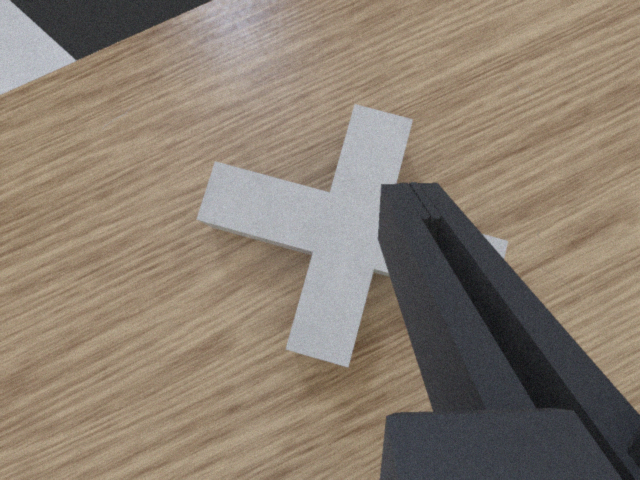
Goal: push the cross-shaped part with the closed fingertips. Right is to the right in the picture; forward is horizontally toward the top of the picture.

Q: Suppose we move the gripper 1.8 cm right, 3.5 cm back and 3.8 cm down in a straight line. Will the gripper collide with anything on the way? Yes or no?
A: No
